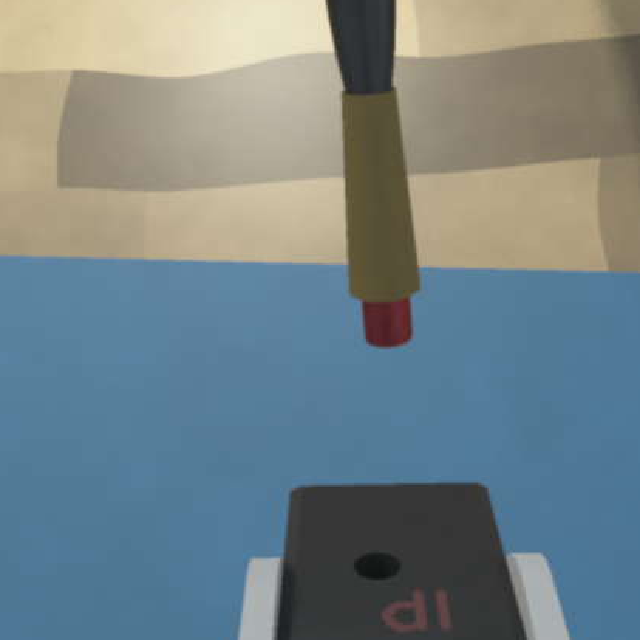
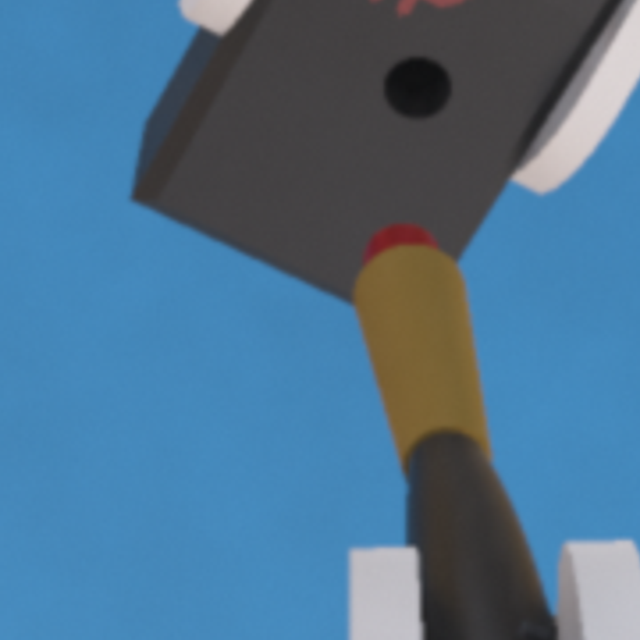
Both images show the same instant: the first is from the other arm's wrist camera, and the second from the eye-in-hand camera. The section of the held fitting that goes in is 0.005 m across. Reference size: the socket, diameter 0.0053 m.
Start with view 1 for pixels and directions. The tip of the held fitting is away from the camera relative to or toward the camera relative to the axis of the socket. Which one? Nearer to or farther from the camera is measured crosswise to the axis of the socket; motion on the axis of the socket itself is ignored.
away
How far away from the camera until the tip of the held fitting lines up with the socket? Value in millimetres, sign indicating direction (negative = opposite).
-1
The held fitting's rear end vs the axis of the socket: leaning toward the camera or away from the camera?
toward
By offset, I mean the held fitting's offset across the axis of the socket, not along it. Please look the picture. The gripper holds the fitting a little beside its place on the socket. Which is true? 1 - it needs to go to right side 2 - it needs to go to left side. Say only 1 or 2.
2
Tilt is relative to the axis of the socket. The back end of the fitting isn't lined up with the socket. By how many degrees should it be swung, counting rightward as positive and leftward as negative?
+4°
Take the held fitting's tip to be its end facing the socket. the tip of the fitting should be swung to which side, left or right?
left
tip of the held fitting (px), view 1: (388, 338)
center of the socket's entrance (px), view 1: (377, 565)
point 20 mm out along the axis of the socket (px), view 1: (376, 400)
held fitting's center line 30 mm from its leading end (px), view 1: (364, 37)
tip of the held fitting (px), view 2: (401, 255)
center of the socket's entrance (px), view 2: (417, 88)
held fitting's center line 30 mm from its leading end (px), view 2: (458, 513)
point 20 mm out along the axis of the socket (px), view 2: (425, 205)
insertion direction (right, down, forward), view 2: [-0.03, -0.38, 0.92]
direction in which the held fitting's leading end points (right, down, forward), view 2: [-0.11, -0.39, 0.92]
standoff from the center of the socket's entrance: 26 mm
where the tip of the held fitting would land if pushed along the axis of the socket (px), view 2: (394, 93)
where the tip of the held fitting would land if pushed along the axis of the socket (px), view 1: (389, 559)
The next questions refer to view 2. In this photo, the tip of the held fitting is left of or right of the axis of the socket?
left
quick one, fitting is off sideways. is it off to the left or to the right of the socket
to the left
